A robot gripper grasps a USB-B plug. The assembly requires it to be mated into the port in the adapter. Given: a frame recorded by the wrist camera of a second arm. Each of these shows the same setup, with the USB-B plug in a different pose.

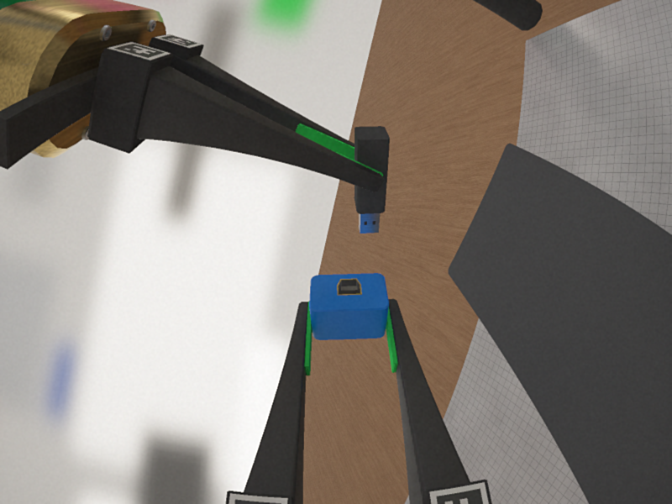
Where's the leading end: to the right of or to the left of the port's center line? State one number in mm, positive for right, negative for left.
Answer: +7
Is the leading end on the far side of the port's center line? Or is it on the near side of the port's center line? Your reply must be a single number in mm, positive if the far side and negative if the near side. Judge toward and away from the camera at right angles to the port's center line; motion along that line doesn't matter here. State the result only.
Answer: +26
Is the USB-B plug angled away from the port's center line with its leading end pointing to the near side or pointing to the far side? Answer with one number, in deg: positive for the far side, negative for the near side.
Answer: +3
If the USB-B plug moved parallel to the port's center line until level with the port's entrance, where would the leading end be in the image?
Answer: (367, 245)
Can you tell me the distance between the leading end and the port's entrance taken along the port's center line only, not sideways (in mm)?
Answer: 10

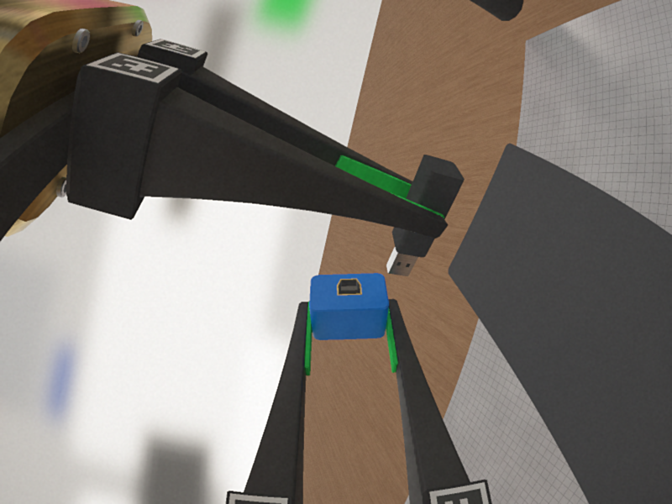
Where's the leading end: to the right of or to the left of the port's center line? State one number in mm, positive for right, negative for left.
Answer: +18
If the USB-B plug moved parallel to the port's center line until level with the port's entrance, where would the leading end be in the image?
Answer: (394, 285)
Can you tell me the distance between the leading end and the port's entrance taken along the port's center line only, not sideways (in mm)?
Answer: 9

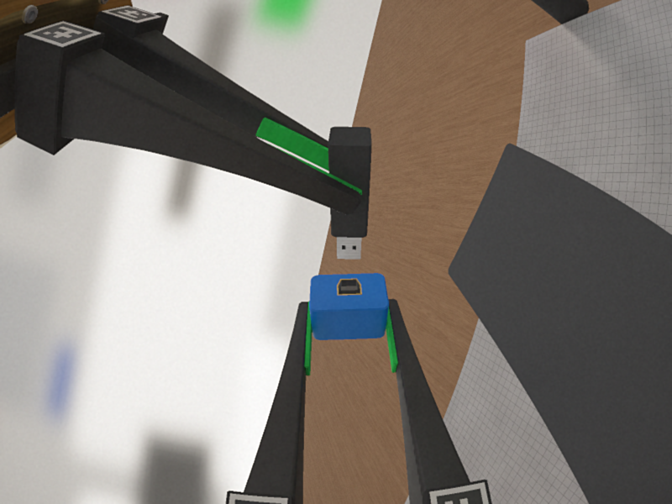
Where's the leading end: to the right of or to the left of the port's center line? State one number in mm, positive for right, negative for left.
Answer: 0
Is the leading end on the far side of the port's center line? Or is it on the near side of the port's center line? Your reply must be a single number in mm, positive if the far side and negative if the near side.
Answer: -2
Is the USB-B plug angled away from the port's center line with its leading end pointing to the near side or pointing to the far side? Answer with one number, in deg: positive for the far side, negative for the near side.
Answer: +4
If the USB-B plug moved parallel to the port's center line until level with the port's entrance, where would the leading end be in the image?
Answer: (349, 289)
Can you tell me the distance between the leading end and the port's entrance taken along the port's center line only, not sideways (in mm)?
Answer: 19

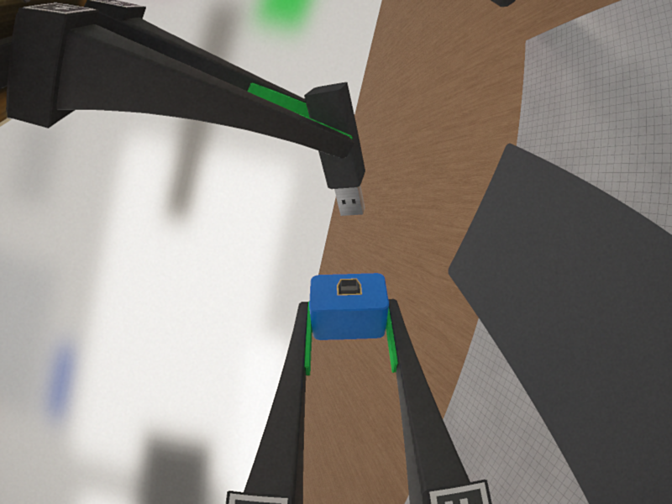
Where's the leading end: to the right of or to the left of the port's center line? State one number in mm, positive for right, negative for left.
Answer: +2
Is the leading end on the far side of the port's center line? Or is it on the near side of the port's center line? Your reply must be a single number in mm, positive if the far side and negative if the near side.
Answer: +9
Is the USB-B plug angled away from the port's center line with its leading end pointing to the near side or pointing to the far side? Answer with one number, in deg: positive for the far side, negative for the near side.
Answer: -2
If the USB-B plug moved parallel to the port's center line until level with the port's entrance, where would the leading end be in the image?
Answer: (353, 270)
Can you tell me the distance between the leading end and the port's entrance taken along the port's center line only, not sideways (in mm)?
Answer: 30
